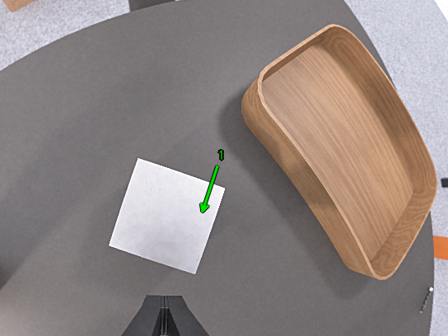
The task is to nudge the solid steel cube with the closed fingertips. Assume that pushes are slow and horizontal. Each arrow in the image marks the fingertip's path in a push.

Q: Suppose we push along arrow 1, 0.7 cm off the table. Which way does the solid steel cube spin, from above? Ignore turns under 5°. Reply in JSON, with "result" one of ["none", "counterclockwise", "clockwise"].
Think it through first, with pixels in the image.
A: The push goes from (217, 166) to (202, 211).
In the image, it goes mostly down.
The center of mass is at (166, 215).
The push's line passes right of the center of mass.
Pushing down, right of the center of mass, turns it clockwise.
Answer: {"result": "clockwise"}
